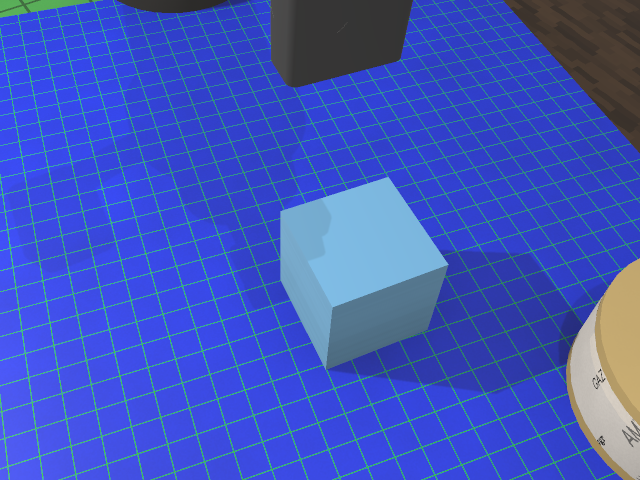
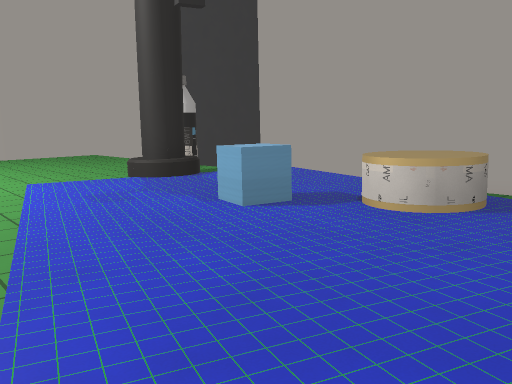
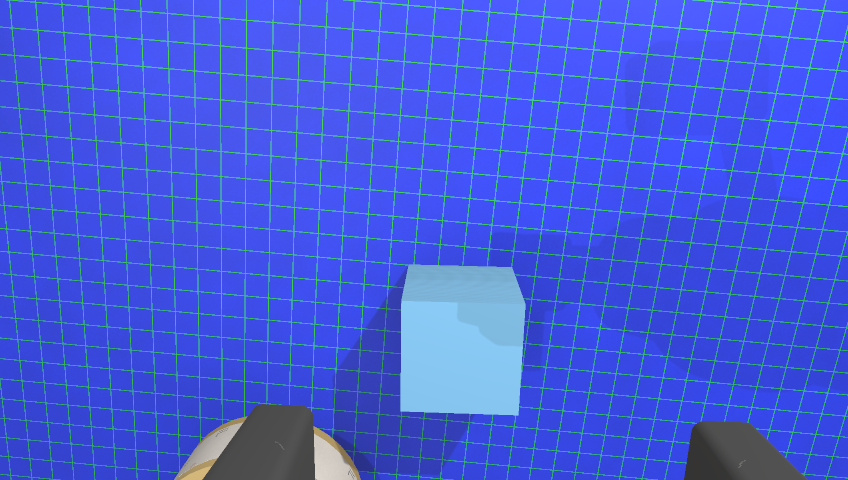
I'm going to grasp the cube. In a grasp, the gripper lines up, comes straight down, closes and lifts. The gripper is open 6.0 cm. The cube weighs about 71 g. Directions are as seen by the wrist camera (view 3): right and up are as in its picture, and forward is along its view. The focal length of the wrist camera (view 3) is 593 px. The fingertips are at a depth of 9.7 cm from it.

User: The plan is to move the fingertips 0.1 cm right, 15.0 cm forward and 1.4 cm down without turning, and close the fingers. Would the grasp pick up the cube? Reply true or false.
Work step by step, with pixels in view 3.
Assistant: Open fingertips: (384, 362) and (528, 367)
Their height above the table: 1.0 cm
Way in: clear.
The fingers overlap it by 3.3 cm from their tips.
Width at the pads: 4.2 cm
Once gripped, the pads press on it head-on.
Weight: about 71 g
Center of mass: (459, 334), 1.8 cm horizontally from the middle of where it's gripped
The pads can hold that.
Answer: true

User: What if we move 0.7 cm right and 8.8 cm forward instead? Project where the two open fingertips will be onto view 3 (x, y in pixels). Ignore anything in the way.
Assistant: (390, 359) and (582, 366)

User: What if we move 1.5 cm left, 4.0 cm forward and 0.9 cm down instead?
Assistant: (281, 437) and (540, 447)
